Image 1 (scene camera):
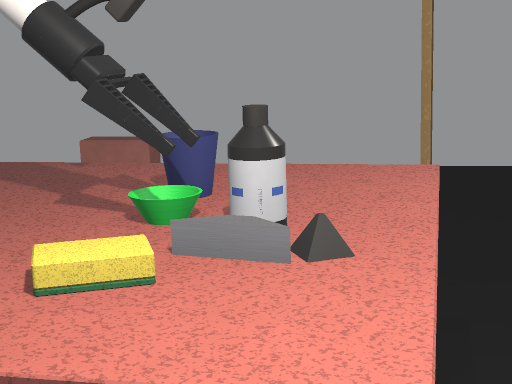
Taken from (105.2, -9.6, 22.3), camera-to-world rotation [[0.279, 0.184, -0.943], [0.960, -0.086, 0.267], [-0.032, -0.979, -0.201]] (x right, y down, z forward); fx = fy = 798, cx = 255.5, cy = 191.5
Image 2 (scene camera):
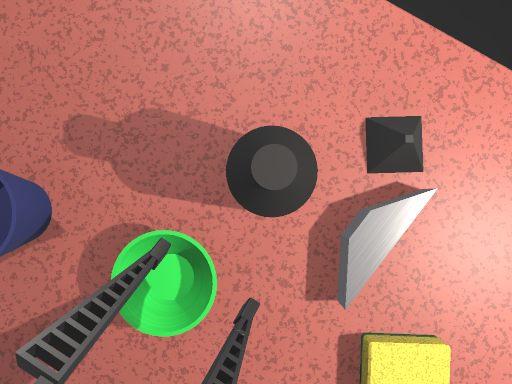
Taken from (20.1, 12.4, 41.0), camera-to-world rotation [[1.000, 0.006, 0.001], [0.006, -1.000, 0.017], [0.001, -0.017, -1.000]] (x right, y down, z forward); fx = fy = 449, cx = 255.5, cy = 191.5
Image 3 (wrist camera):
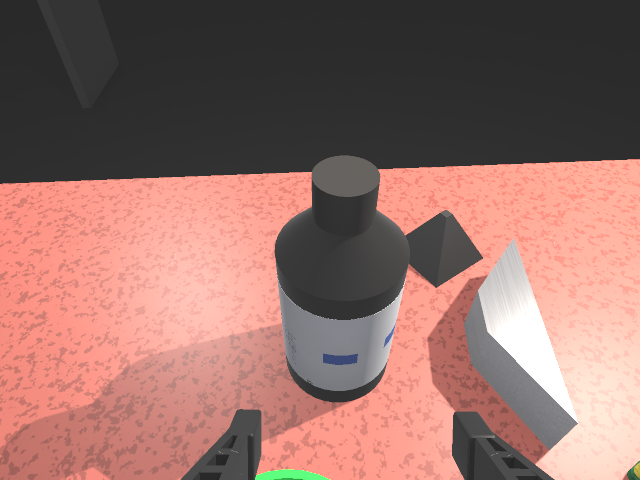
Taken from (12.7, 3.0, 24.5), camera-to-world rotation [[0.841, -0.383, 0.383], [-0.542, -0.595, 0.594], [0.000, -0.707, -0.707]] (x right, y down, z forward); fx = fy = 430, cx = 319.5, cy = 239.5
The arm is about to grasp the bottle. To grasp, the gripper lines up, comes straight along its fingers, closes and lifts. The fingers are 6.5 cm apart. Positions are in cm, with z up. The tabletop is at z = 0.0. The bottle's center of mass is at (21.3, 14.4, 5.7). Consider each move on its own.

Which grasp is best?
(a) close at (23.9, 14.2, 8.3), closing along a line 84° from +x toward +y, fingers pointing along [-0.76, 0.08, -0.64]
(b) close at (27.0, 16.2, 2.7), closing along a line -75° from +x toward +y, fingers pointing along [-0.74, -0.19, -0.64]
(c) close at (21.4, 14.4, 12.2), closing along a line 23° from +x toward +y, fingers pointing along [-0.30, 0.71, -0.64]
(c)

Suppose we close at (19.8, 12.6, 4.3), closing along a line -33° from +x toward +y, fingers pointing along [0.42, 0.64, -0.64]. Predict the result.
It slips out as the fingers close.

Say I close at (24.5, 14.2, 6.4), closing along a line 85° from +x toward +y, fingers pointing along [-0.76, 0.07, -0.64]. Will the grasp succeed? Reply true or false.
false

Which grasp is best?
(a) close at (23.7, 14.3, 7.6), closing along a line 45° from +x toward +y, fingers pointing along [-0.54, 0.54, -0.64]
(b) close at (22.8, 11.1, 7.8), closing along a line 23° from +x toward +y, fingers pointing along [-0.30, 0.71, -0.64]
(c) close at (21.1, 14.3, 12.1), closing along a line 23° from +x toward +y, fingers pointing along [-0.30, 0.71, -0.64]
(c)

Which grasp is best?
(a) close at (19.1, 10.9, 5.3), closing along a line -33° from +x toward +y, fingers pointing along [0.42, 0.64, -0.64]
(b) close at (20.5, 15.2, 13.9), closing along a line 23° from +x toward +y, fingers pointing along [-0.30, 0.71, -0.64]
(b)

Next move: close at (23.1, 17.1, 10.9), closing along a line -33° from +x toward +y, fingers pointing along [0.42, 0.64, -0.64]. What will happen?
It's held firmly, and lifts cleanly.

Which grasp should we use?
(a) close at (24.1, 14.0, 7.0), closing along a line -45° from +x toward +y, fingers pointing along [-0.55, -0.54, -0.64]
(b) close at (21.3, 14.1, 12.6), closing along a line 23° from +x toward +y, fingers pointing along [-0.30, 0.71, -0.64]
(b)
